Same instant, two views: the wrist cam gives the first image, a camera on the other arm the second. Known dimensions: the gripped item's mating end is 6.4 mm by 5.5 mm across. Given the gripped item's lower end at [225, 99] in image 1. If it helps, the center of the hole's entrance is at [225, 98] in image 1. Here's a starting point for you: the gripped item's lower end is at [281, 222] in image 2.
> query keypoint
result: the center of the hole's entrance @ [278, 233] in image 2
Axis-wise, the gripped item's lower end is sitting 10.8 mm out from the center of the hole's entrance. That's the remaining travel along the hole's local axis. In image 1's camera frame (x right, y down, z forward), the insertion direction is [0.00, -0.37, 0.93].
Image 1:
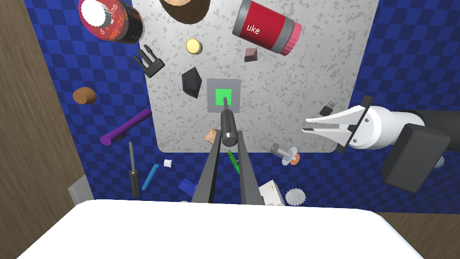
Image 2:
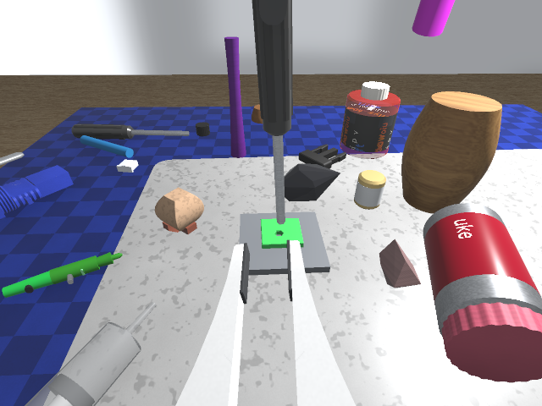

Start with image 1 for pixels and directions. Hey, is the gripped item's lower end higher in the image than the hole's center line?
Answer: yes
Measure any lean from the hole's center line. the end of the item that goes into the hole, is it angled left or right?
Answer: left
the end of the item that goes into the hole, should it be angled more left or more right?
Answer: right
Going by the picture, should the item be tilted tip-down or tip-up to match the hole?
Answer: tip-down
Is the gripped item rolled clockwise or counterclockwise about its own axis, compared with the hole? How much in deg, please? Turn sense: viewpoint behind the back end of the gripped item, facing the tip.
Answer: Can't tell exactly from this view: probably between 6° clockwise and 36° counterclockwise. A closer look or another angle would help.
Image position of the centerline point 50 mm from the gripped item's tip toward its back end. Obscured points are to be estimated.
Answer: [226, 108]
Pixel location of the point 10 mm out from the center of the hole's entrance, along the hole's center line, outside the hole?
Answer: [225, 99]
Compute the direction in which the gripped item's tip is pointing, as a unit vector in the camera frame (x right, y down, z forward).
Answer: [-0.05, -0.43, 0.90]
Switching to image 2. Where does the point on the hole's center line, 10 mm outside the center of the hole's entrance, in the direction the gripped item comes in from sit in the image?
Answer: [279, 223]
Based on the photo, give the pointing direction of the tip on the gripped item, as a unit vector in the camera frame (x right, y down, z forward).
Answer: [0.05, 0.78, 0.63]
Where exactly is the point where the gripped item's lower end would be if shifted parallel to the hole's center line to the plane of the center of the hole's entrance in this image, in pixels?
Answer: [280, 233]
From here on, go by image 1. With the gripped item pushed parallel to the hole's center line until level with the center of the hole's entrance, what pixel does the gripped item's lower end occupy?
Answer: [225, 97]
